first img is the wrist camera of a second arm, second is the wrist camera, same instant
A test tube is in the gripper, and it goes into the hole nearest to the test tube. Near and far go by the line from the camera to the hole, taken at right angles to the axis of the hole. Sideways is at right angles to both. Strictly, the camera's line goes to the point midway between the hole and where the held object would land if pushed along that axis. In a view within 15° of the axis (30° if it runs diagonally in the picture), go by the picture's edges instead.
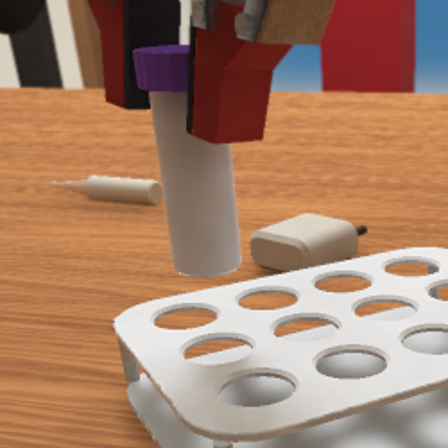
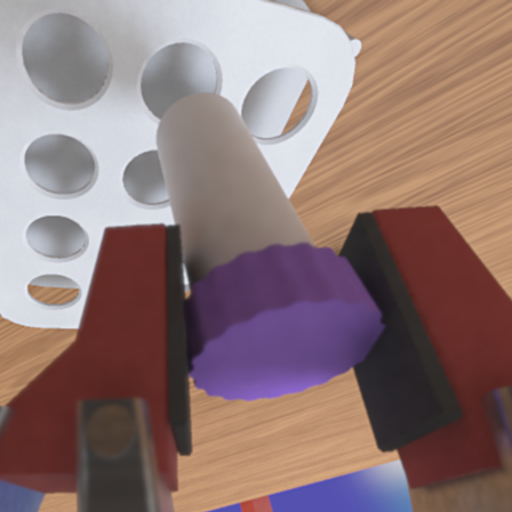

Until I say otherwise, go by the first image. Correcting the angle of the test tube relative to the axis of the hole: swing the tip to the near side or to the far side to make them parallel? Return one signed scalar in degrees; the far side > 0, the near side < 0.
0.2
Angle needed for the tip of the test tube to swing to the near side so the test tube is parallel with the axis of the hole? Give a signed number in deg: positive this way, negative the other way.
-0.2
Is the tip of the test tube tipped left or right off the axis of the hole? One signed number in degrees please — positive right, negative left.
-0.3
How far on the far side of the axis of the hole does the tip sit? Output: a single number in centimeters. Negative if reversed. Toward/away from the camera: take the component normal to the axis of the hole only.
0.01
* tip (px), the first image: (208, 267)
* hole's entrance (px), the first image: (217, 347)
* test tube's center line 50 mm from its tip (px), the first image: (186, 84)
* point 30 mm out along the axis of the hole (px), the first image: (206, 254)
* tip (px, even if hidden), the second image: (198, 134)
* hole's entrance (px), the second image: (180, 87)
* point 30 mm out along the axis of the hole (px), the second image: (201, 142)
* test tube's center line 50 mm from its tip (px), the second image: (264, 307)
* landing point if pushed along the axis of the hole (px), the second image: (180, 88)
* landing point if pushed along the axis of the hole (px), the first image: (218, 347)
